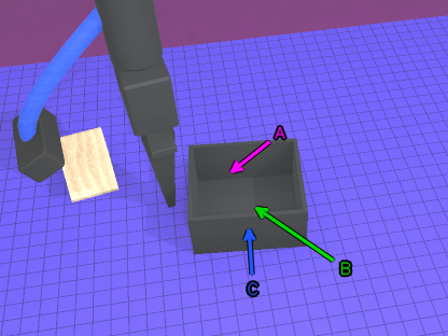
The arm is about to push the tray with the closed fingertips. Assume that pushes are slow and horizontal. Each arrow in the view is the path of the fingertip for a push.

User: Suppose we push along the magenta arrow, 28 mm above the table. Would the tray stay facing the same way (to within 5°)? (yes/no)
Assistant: no
